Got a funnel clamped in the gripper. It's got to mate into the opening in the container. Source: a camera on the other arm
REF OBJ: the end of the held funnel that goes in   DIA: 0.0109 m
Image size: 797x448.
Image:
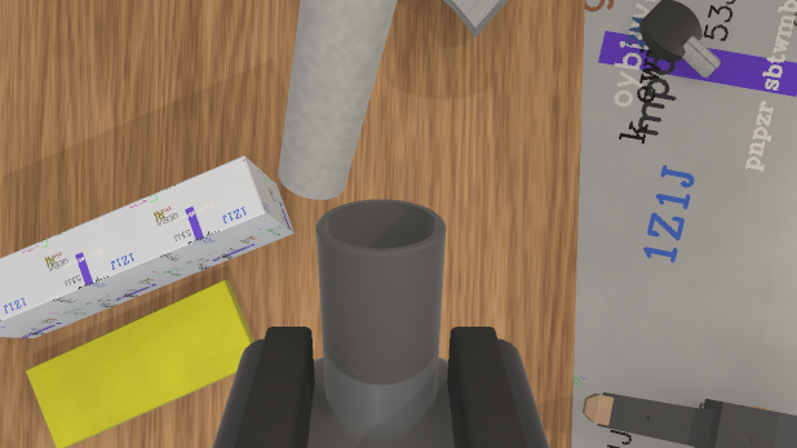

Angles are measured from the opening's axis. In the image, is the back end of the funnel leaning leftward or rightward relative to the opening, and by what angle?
Rightward, 13°
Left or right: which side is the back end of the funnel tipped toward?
Right
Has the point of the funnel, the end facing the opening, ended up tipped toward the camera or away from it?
Away from it
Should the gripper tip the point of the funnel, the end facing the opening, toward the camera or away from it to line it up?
Toward the camera
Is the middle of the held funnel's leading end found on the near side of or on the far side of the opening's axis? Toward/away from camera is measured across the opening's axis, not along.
near side
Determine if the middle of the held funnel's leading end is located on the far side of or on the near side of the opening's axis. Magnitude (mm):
near side, 9.3 mm
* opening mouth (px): x=381, y=223
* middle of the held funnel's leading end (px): x=311, y=178
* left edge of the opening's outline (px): x=325, y=224
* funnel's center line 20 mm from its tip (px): x=343, y=24
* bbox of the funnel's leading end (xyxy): [278, 158, 345, 199]
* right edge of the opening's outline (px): x=436, y=222
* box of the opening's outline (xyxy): [325, 201, 436, 248]
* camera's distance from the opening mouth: 10.5 cm
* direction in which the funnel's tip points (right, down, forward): [-0.24, 0.65, 0.72]
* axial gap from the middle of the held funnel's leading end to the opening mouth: 10.6 mm
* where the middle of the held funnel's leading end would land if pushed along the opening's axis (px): x=316, y=253
